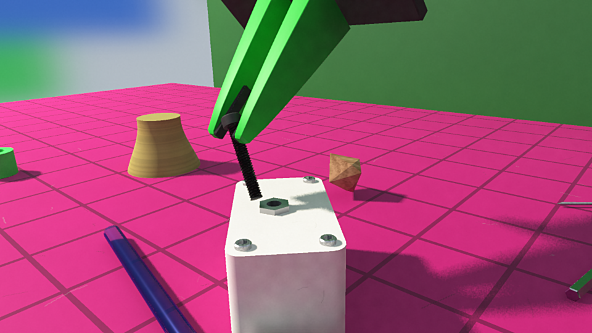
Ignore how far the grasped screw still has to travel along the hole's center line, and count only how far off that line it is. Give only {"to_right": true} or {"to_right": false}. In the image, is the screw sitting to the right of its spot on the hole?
{"to_right": false}
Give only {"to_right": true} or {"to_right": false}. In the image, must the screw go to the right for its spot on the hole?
{"to_right": true}
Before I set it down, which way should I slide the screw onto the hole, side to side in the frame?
Right
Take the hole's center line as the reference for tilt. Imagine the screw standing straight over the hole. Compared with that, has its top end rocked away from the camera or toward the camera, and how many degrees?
Away from the camera, 28.6 degrees.
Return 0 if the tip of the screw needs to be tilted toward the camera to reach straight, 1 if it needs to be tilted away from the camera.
1
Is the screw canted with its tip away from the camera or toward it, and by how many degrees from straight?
Tip toward the camera, 28.6°
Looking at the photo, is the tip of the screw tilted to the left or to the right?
To the right.
